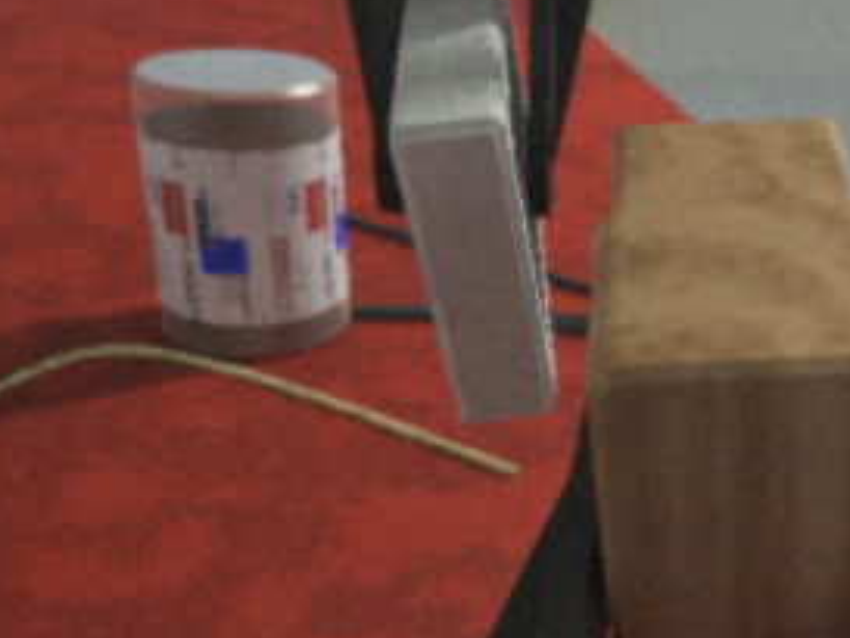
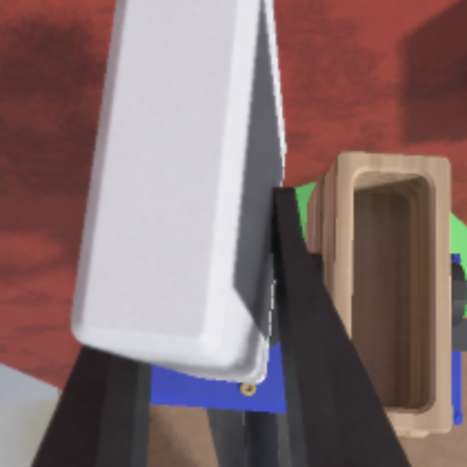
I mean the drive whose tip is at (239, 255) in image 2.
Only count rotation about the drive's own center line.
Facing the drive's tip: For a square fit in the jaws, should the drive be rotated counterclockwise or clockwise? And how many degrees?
Clockwise, 7°
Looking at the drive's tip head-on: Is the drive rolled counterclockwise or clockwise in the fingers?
Counterclockwise
